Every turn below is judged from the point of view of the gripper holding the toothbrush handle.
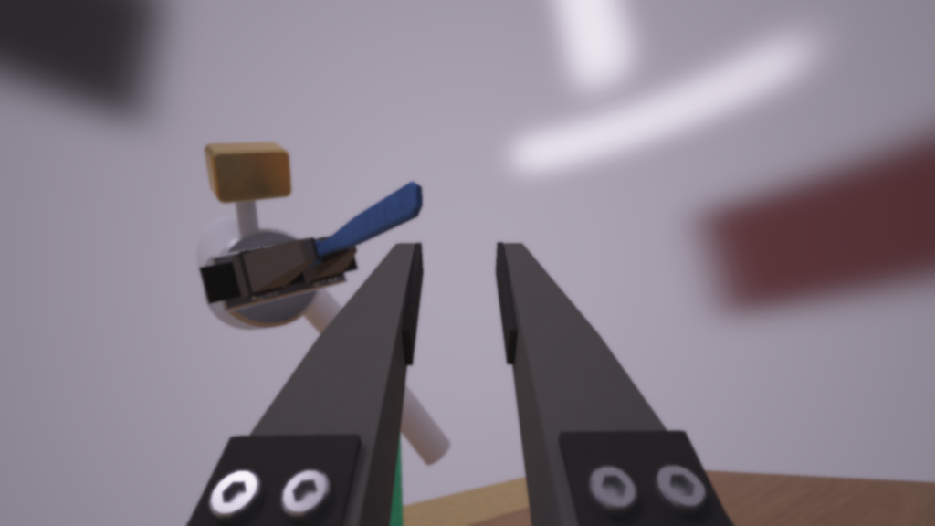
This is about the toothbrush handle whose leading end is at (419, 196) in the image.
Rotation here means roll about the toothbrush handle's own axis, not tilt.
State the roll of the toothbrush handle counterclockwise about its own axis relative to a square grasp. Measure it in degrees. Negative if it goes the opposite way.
14.8

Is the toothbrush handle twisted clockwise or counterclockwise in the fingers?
Counterclockwise
